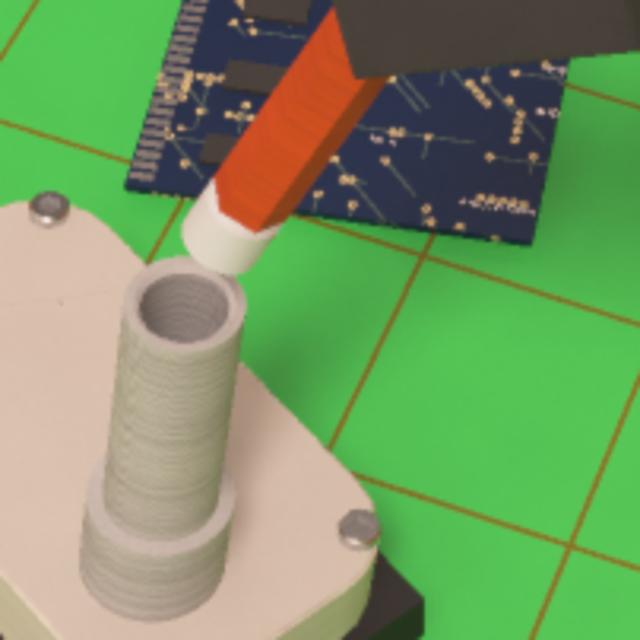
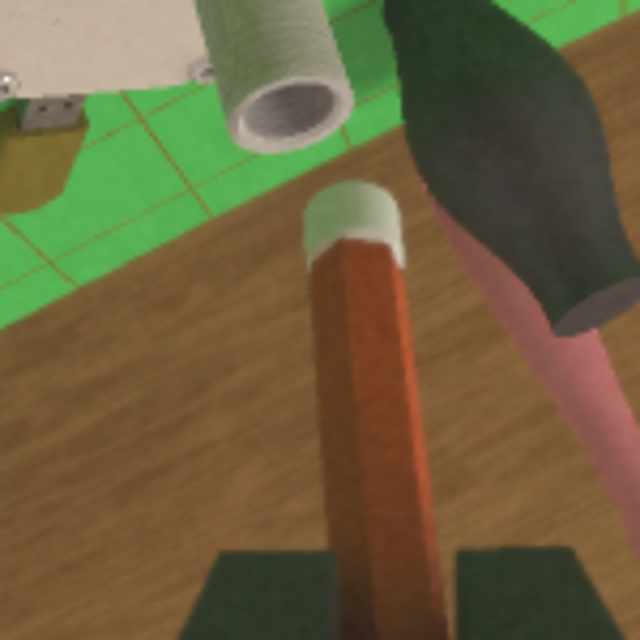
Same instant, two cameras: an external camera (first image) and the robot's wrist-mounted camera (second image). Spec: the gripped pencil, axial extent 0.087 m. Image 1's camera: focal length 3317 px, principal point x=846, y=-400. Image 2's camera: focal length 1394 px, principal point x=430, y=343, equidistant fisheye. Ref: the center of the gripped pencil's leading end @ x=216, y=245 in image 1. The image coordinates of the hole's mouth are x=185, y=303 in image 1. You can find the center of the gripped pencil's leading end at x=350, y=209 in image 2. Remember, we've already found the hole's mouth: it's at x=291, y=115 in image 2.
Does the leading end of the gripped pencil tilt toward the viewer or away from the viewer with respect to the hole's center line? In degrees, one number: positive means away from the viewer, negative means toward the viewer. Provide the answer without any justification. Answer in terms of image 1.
-1
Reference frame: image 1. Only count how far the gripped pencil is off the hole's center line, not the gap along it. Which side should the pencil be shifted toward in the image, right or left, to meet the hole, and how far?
Left, 3 mm
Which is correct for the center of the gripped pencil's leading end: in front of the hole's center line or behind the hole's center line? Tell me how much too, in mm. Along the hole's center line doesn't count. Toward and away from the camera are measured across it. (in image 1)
5 mm in front
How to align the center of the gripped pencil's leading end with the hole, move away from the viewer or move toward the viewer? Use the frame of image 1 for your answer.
away
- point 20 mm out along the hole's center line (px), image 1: x=199, y=189
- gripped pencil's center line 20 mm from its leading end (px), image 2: x=364, y=357
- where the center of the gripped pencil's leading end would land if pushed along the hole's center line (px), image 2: x=312, y=86
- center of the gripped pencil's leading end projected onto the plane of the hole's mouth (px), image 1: x=204, y=336
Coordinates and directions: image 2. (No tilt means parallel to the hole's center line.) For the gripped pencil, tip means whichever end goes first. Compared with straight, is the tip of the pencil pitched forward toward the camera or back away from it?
The tip is pitched back away from the camera.
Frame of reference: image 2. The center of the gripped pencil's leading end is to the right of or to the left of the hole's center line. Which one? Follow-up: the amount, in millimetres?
3 mm right
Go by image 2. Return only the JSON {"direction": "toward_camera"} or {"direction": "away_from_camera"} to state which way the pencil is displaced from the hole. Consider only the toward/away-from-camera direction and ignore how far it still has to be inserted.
{"direction": "toward_camera"}
